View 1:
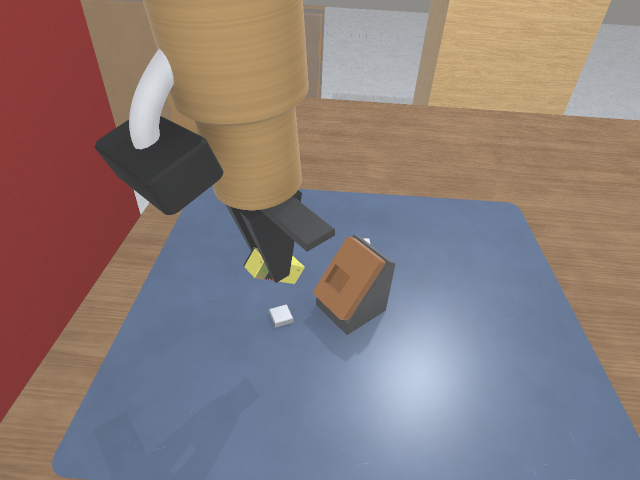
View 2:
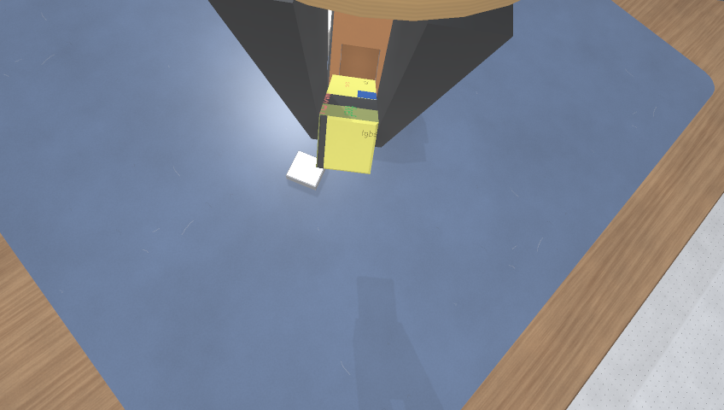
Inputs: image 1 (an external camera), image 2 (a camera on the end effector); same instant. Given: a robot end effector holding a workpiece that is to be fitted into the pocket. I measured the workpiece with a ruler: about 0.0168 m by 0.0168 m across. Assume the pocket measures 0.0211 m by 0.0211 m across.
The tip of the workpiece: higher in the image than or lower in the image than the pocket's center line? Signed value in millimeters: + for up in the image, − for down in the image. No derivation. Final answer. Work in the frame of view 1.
1.4

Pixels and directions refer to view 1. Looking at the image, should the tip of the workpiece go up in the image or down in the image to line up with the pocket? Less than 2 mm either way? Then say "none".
none

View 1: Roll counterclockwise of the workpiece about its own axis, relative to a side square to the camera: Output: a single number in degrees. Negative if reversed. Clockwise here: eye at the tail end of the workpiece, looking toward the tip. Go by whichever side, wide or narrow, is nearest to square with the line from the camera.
-26

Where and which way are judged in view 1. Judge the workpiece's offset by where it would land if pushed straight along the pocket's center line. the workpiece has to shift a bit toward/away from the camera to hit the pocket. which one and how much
toward, 1.5 mm

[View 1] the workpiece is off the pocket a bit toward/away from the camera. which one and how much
away, 1.5 mm
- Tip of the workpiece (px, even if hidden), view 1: (294, 269)
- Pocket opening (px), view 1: (336, 279)
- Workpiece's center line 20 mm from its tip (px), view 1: (278, 267)
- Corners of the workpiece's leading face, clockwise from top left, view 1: (293, 257), (304, 267), (295, 282), (284, 272)
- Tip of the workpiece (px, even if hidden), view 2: (351, 98)
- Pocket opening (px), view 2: (358, 67)
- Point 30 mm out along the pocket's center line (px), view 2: (357, 81)
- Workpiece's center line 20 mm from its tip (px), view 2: (349, 114)
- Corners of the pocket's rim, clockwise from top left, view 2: (341, 43), (380, 49), (374, 88), (338, 83)
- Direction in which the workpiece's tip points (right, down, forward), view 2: [0.01, -0.56, 0.83]
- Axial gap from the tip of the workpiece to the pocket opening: 60.8 mm
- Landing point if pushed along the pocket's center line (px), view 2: (355, 65)
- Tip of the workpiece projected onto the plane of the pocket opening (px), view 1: (335, 277)

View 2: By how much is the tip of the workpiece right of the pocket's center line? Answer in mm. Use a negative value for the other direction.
-1.8
